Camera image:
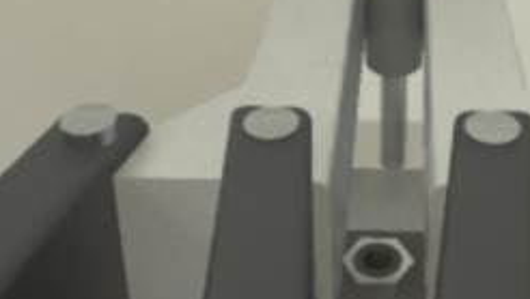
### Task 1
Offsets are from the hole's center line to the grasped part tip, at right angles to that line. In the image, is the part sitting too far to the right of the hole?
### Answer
Yes
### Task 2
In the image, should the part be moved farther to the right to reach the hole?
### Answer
No
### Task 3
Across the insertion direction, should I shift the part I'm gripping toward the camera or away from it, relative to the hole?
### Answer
I should shift it toward the camera.
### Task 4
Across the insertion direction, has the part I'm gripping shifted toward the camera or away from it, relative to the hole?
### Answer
It has shifted away from the camera.
